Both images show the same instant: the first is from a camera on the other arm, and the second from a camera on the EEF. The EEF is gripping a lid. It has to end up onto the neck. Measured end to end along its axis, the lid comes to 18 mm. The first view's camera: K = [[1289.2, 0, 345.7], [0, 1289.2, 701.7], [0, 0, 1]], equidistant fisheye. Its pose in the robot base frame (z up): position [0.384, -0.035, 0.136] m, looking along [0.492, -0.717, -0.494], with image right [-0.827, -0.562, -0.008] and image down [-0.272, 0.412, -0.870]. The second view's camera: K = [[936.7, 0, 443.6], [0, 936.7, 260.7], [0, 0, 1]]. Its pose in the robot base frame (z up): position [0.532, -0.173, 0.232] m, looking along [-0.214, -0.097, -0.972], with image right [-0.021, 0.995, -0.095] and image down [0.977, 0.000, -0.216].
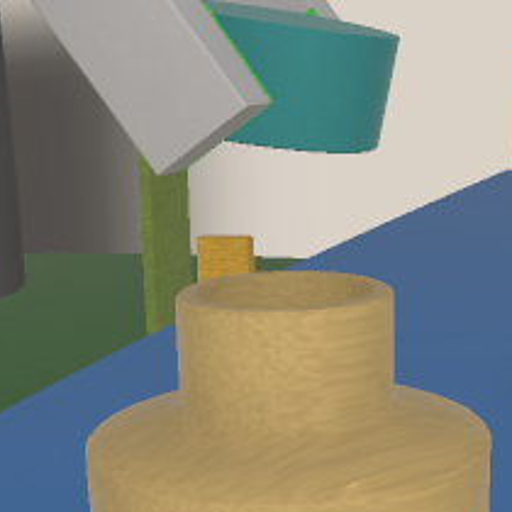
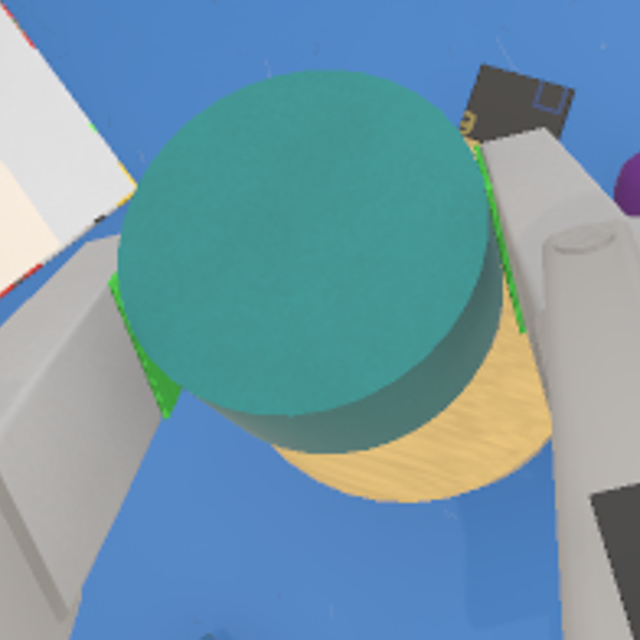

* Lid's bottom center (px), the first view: (251, 125)
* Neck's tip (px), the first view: (284, 289)
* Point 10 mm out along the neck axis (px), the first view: (282, 226)
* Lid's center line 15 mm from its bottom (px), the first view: (267, 32)
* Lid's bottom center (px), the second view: (340, 292)
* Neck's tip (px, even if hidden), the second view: (384, 281)
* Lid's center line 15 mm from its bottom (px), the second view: (306, 240)
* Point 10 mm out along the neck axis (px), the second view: (373, 267)
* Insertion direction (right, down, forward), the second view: [0.10, 0.22, 0.97]
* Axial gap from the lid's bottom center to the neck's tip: 25.7 mm
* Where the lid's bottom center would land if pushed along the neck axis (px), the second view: (376, 324)
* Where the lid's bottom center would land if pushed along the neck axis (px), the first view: (255, 284)
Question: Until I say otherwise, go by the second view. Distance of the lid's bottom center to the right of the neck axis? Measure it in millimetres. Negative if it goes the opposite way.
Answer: -1.2
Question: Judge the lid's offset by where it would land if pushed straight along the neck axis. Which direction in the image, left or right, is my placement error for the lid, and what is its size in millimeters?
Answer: Left, 1.2 mm
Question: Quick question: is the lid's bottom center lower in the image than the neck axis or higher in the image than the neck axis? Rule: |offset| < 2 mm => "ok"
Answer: Lower
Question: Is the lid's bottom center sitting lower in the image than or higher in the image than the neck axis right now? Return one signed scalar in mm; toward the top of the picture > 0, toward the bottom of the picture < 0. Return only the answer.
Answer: -6.4
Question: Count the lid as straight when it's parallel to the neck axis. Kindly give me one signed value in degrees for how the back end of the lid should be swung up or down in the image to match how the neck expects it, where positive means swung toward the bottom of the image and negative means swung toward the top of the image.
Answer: +11°
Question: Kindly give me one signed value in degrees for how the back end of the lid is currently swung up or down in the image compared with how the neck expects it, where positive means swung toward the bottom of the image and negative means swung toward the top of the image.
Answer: -11°
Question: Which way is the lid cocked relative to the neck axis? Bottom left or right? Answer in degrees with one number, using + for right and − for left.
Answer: +3
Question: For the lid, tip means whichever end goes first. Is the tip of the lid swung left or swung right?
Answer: It's swung right.
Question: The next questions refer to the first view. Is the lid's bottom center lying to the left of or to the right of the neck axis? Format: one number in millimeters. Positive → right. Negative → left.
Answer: -4.4
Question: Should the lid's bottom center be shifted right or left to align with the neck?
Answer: Right
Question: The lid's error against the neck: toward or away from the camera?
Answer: Away
